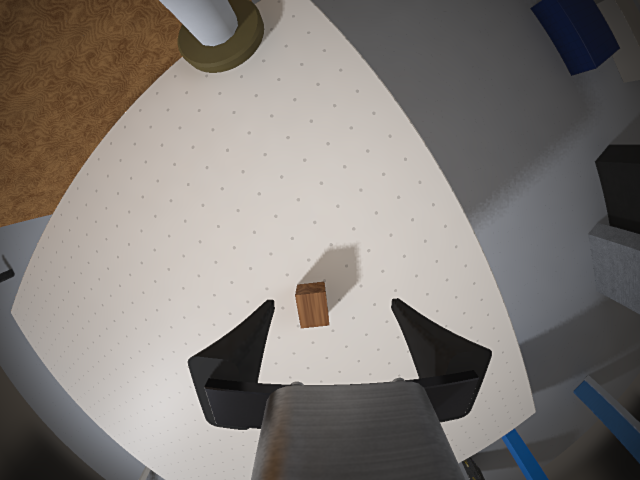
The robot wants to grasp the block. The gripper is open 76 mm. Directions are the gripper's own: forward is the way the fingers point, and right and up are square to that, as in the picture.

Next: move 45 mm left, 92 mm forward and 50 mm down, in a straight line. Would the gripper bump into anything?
Yes.
